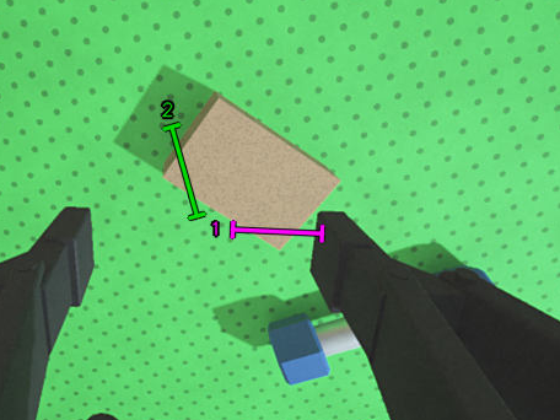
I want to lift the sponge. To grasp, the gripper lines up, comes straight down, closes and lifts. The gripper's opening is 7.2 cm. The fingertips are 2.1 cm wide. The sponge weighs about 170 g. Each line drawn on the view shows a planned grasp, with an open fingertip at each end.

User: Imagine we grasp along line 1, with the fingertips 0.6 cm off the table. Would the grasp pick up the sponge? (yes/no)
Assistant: no
